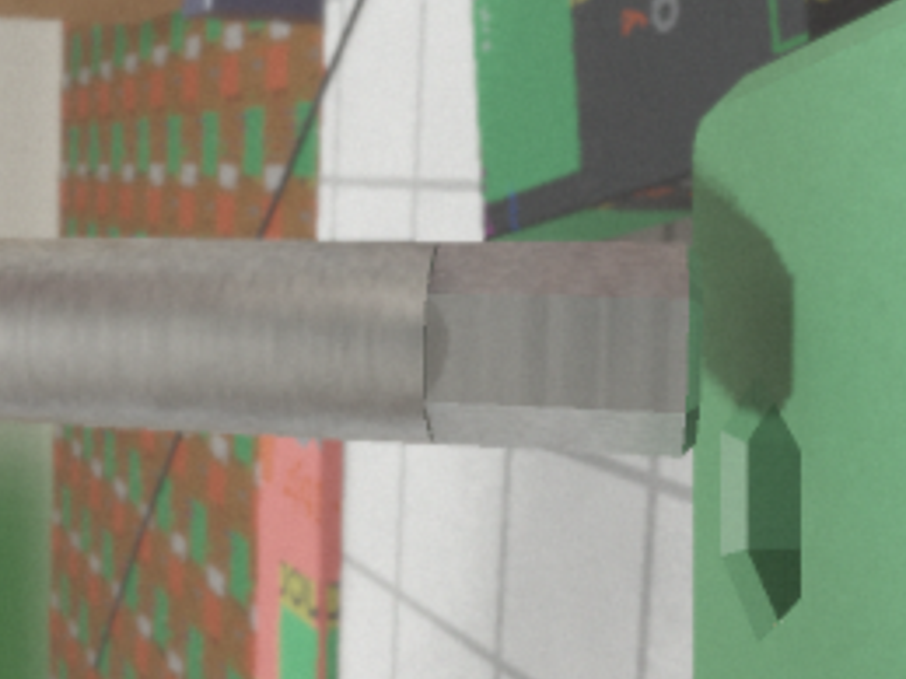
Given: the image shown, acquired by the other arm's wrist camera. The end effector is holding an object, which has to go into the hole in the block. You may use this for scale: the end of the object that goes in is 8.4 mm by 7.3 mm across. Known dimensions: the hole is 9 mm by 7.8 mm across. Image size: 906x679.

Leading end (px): (698, 351)
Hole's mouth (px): (758, 508)
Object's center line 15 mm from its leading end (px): (318, 339)
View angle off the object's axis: 88°
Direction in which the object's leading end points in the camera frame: [0.94, 0.02, -0.33]
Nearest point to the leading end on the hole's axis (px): (685, 507)
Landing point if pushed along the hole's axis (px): (773, 351)
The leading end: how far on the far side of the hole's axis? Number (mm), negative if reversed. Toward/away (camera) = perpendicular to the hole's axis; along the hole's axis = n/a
-2.2
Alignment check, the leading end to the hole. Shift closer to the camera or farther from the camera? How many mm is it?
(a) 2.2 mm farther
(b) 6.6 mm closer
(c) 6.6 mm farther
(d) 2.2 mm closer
a
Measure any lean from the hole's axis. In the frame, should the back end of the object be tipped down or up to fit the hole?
down
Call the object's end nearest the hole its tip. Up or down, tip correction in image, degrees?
Up 3°
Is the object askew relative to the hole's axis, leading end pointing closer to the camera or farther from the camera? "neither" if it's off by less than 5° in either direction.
Closer
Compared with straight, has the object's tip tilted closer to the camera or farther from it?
Closer to the camera.
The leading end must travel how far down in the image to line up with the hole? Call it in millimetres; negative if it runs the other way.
6.1
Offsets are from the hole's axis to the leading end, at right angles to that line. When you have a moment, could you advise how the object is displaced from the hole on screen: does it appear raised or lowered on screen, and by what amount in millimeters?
Raised, 6.1 mm
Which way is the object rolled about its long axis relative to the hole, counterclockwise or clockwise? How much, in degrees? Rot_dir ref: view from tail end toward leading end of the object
2° clockwise
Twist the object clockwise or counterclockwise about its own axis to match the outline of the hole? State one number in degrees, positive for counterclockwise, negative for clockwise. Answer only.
2
